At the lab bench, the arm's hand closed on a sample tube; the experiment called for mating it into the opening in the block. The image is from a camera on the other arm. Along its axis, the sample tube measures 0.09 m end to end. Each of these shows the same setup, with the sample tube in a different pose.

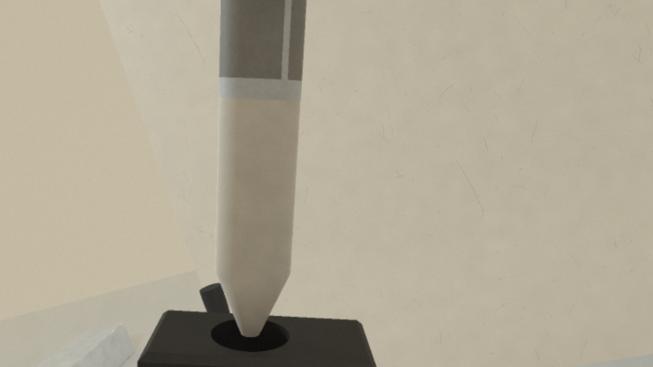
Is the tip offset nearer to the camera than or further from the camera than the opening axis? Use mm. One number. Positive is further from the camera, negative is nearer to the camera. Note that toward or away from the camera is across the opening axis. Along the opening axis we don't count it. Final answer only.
0.0
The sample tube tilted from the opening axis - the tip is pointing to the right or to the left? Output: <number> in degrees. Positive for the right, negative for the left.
0
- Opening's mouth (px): (250,334)
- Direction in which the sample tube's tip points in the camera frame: [-0.04, 0.97, 0.26]
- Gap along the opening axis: 0.1 mm

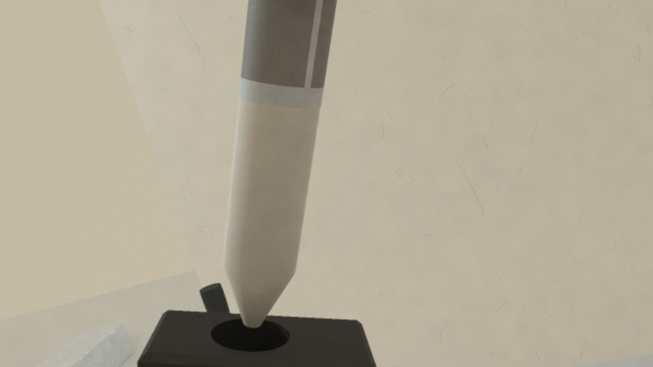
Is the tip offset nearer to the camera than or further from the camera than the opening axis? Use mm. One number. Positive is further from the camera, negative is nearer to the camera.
4.4
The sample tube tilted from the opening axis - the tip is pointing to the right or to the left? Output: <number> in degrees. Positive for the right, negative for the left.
-4
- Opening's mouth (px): (250,334)
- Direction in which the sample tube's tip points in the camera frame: [-0.11, 0.93, 0.36]
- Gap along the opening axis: 0.4 mm

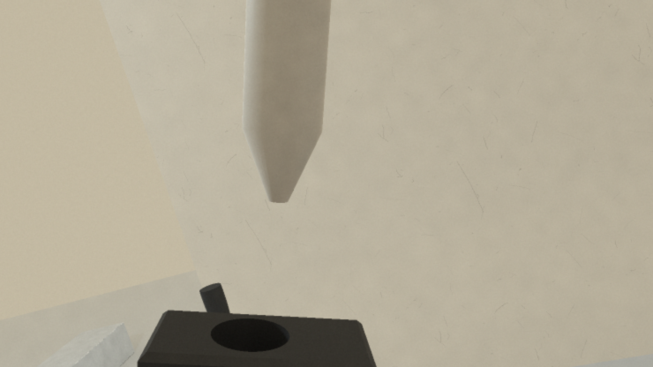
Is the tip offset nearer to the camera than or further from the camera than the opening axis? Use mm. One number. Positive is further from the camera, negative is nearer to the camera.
0.6
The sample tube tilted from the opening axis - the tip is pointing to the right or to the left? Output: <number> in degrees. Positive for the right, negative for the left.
0
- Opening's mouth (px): (250,334)
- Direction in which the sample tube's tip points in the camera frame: [-0.04, 0.97, 0.26]
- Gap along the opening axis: 26.8 mm

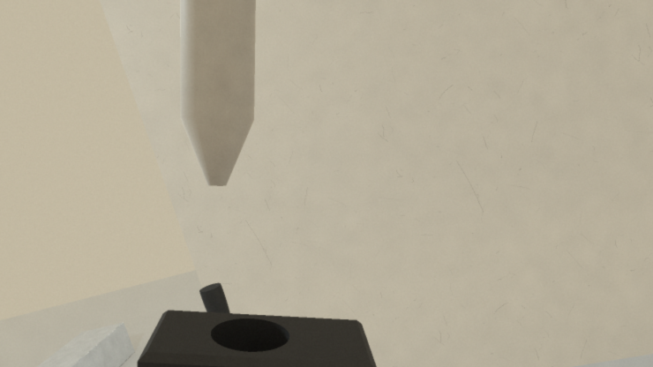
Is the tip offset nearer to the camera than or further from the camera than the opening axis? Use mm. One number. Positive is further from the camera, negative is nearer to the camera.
9.1
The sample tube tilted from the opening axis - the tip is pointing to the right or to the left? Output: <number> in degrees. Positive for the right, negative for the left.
1
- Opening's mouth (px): (250,334)
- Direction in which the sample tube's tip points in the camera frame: [-0.02, 0.99, 0.13]
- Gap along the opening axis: 27.8 mm

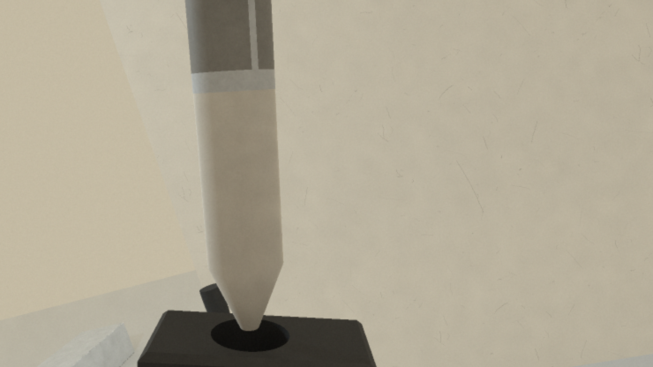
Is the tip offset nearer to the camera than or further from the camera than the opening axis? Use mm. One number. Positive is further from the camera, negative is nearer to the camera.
0.1
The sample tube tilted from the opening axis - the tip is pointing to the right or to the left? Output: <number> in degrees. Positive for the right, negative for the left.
6
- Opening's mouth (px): (250,334)
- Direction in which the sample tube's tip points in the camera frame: [0.06, 0.96, 0.26]
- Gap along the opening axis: 1.5 mm

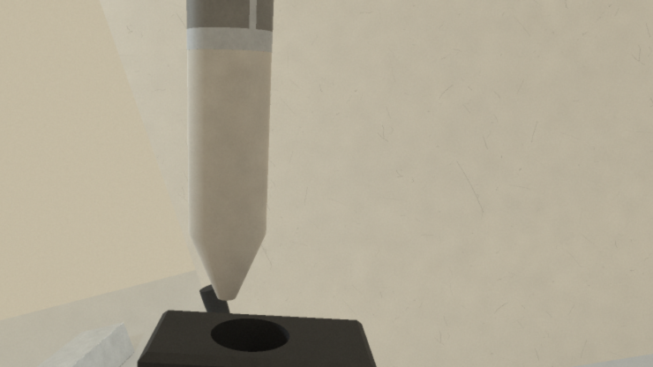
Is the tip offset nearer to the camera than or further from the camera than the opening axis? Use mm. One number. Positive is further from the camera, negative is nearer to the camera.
-0.4
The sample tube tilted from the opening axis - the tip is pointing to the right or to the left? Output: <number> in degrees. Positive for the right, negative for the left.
1
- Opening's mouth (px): (250,334)
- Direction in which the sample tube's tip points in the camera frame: [-0.03, 0.96, 0.27]
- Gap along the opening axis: 7.8 mm

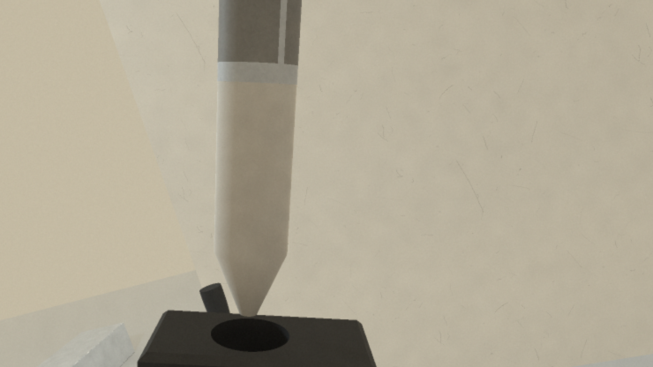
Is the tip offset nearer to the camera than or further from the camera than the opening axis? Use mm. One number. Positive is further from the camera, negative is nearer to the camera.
3.9
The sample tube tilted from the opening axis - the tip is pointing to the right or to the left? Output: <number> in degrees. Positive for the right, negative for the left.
0
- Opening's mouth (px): (250,334)
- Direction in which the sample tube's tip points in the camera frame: [-0.04, 0.97, 0.26]
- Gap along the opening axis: 2.8 mm

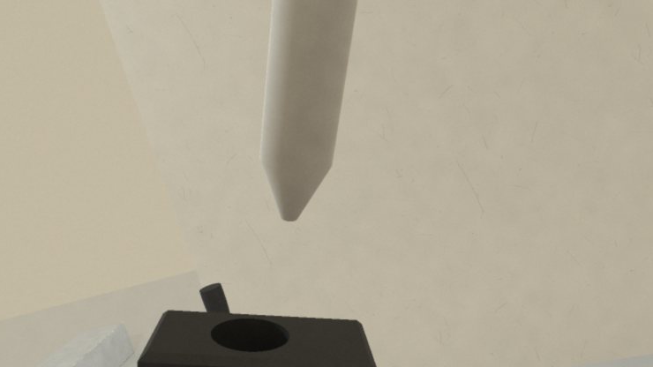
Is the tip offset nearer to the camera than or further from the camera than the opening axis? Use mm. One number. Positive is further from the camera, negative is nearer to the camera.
12.7
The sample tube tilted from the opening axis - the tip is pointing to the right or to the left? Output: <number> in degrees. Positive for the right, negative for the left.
-3
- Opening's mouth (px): (250,334)
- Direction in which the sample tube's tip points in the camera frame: [-0.08, 0.86, 0.51]
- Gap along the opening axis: 21.1 mm
